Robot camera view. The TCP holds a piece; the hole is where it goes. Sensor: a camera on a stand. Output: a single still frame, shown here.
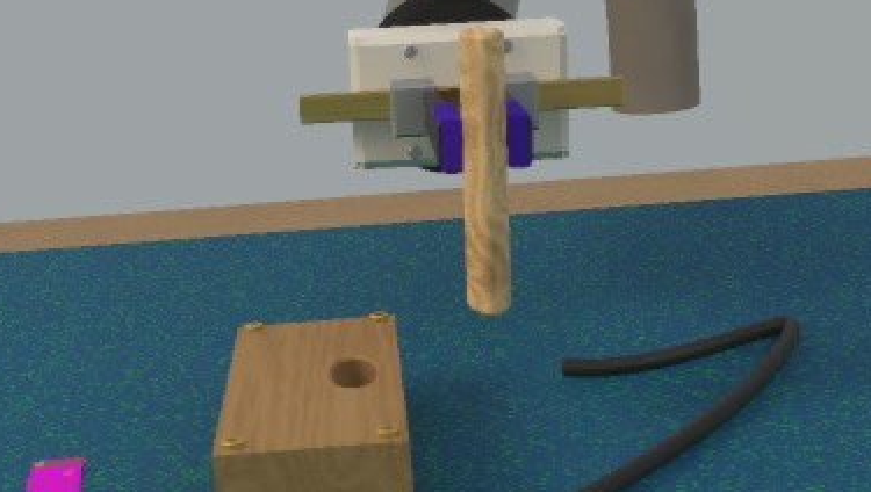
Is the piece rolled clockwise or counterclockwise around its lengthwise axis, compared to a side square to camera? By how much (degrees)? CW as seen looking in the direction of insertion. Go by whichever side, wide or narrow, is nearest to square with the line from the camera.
4° counterclockwise
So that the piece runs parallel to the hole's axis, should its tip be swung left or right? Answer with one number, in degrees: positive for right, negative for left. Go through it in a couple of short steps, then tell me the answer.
Tip at (489, 305)
50 mm back along its center line: (484, 142)
If it were straight, that would be at (479, 143)
The difference has a component of 5.2 px right
At about 3.38 px/mm, that's 5.2 / 3.38 = 1.5 mm
Its top leans asin(1.5 / 50) = 2° that way, so its tip points left
Answer: 2
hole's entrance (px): (354, 371)
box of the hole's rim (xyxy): [331, 356, 376, 386]
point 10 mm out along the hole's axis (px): (351, 339)
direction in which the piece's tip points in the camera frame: [0.06, 0.97, 0.24]
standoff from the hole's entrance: 14.7 mm
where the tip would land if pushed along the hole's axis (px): (492, 351)
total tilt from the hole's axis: 2°
